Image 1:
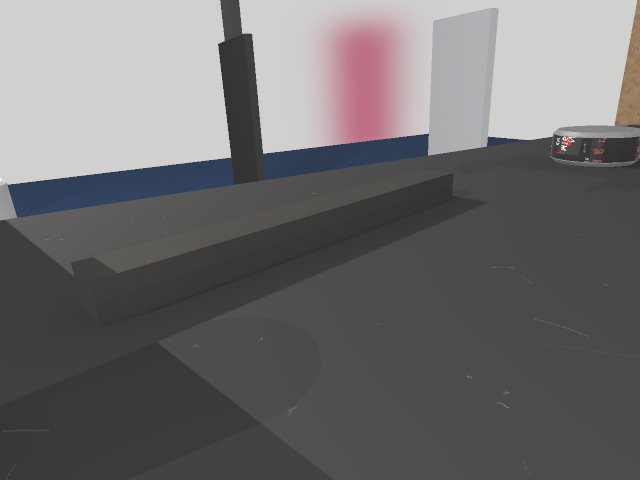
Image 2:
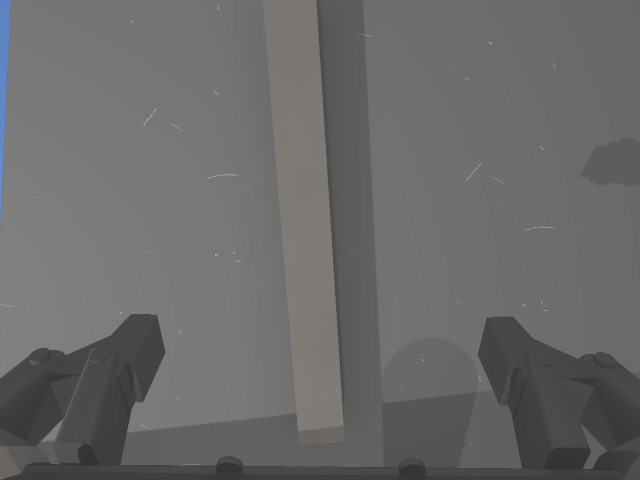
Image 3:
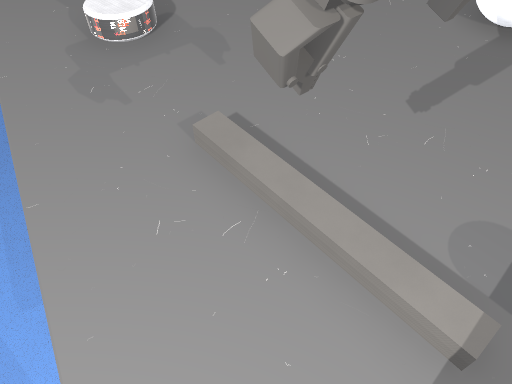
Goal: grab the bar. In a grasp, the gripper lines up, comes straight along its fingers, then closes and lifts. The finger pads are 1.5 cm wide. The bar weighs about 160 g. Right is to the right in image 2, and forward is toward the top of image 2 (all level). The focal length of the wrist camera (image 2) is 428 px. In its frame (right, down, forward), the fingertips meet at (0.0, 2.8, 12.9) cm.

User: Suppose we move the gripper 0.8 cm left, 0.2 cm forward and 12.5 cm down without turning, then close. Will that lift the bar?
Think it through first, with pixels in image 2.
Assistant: Open fingertips: (226, 251) and (389, 252)
Their height above the table: 3.0 cm
Way in: clear.
Between the pads: nothing. They close 0.6 cm short of it.
Answer: No.

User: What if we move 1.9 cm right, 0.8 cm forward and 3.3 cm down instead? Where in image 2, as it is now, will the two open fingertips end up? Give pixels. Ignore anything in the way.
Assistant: (245, 280) and (501, 282)
